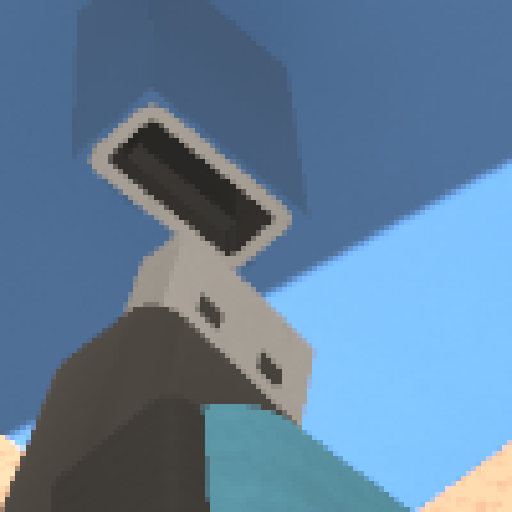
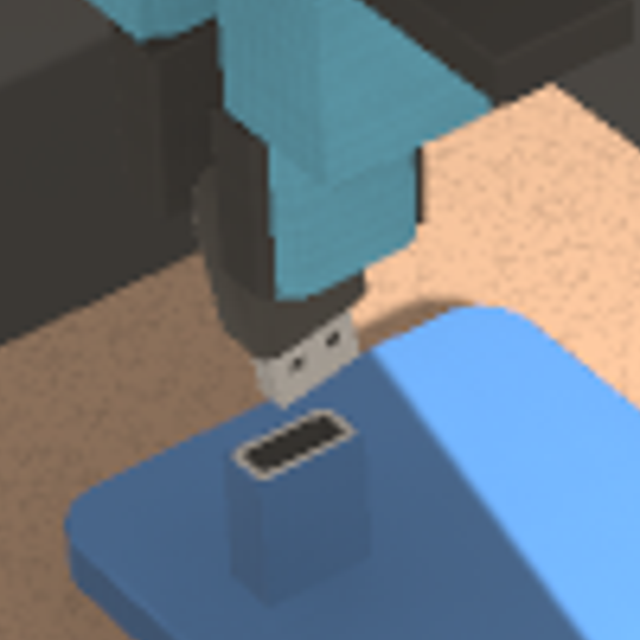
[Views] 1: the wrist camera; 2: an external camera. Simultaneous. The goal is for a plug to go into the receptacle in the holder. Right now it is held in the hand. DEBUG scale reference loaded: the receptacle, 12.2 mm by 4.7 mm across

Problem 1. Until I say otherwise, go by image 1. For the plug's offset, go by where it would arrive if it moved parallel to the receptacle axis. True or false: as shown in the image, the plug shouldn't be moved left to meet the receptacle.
False
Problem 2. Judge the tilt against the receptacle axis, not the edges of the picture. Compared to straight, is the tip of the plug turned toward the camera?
No
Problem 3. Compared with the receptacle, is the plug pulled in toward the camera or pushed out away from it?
Pushed out
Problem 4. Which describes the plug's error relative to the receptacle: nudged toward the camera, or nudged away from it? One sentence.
It's nudged away from the camera.
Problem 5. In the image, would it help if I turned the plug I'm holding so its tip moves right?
No
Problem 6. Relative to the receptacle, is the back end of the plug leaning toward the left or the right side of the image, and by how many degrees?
Toward the left side, 12 degrees
